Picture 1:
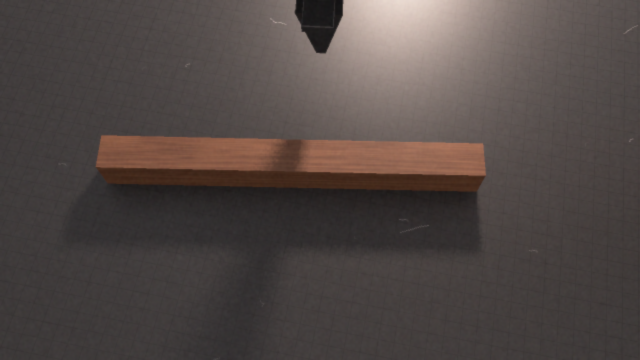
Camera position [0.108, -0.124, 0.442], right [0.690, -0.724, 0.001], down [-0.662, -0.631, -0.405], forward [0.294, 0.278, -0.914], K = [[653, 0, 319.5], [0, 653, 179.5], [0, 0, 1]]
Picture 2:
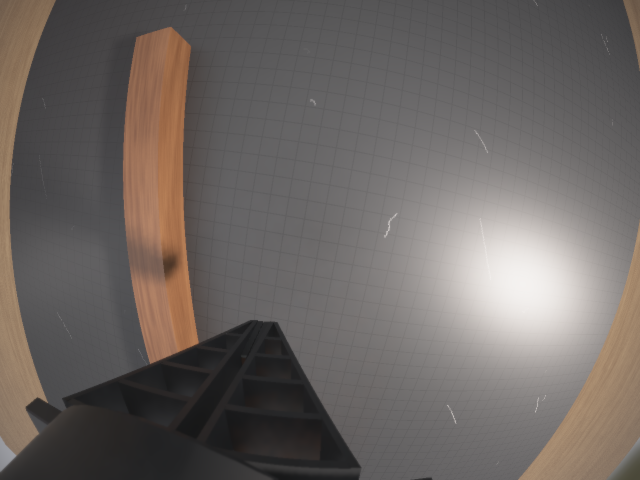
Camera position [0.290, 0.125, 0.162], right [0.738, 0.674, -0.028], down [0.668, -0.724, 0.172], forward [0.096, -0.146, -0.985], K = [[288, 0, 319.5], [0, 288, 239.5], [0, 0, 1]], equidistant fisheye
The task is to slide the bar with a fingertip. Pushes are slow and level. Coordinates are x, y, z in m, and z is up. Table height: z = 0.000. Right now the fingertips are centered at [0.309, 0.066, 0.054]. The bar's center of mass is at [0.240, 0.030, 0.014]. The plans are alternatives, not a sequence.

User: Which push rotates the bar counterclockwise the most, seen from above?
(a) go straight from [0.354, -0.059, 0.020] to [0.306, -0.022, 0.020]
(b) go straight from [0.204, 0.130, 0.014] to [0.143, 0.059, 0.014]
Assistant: (b)
